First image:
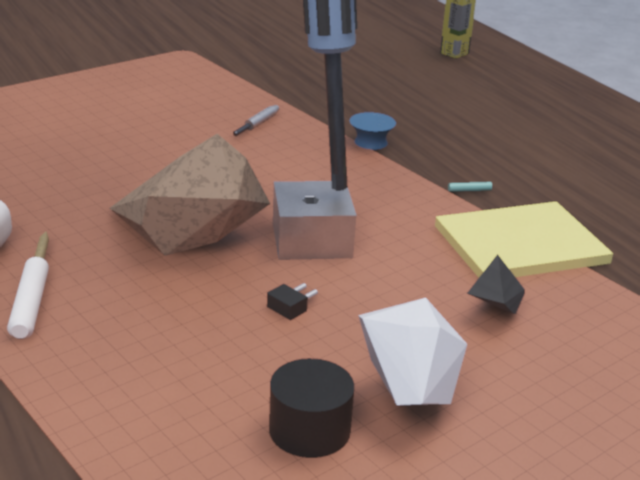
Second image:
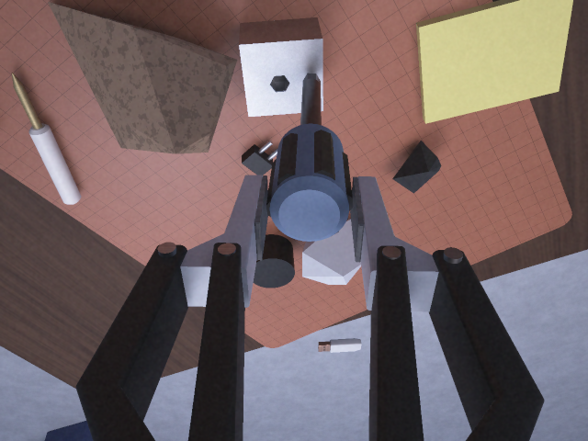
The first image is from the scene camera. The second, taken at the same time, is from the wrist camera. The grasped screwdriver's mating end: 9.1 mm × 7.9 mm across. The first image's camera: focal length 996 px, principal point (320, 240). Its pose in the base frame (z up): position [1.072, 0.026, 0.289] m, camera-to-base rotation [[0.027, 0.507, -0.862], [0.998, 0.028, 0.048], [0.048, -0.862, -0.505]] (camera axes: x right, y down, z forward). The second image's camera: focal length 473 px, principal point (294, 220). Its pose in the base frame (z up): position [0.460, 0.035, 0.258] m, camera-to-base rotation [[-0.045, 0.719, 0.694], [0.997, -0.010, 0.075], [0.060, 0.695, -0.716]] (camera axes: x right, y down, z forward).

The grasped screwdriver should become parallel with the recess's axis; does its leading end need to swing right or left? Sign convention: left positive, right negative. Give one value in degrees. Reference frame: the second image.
4
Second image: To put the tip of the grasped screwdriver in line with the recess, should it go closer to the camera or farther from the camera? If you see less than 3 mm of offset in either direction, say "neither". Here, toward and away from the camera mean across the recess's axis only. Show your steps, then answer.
The second image: leading end at (311, 80), recess at (279, 83)
The first image: leading end at (339, 188), recess at (310, 199)
Let g be the gap along the axis, d the offset away from the second image's camera, and s the offset to the right in the second image
s ≈ 16.7 mm
In the second image it looks -0.5 mm out along the axis: 0.47 g + 0.88 d - 0.06 s = -0.5
In the first image it looks 7.0 mm out along the axis: 0.88 g - 0.46 d + 0.1 s = 7.0
Solving: g = 5.0 mm, d = -2.1 mm
=> neither
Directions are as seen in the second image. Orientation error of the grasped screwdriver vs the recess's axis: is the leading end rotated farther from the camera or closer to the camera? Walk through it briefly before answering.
Leading end at (311, 80)
50 mm back along its center line: (310, 120)
If it were straight, that would be at (321, 135)
The difference has a component of 15.0 px closer to the camera
At about 1.94 px/mm, that's 15.0 / 1.94 = 7.7 mm
Its tail end leans asin(7.7 / 50) = 9° that way, so its leading end points farther from the camera
=> farther
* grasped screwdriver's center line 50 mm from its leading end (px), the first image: (335, 101)
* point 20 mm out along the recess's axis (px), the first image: (312, 167)
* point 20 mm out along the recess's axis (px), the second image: (281, 103)
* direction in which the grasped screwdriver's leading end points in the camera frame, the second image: [0.04, -0.59, 0.81]
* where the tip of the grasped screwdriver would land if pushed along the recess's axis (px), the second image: (310, 75)
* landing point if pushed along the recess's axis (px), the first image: (339, 196)
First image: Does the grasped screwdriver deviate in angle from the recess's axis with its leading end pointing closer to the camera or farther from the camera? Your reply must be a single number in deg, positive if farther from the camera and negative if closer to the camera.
-8
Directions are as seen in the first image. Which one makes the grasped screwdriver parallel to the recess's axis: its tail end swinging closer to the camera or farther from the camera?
closer
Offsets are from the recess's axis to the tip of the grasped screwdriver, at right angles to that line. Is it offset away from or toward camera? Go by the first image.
Away
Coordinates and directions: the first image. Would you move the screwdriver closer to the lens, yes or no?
Yes
